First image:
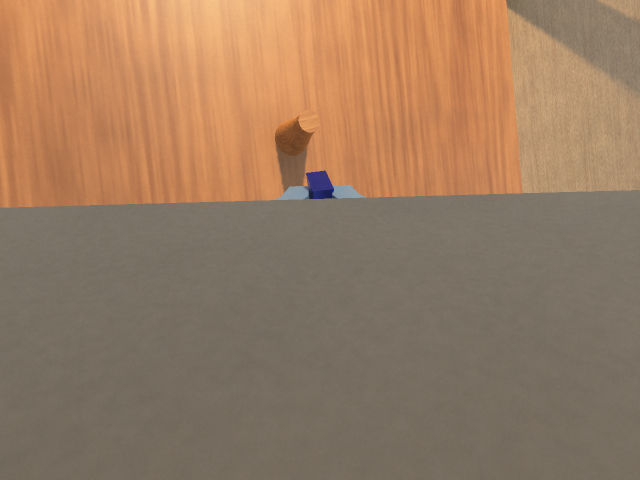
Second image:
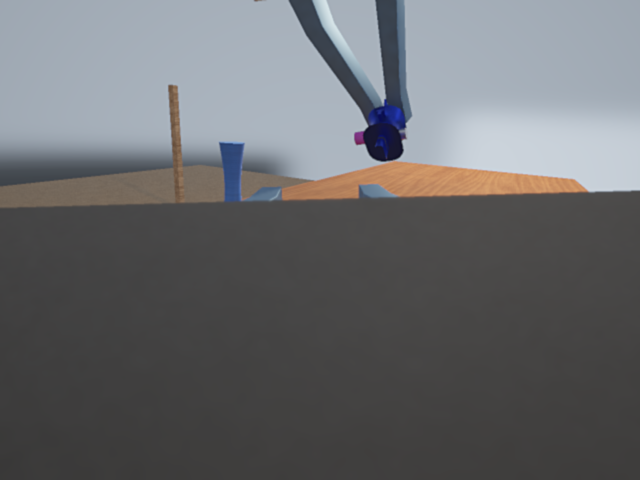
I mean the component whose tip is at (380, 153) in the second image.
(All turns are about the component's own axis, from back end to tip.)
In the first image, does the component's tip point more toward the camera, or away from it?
away
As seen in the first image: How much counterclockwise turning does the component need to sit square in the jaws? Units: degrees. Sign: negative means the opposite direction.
-11
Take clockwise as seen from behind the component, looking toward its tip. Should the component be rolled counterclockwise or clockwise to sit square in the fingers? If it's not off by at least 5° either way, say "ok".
clockwise
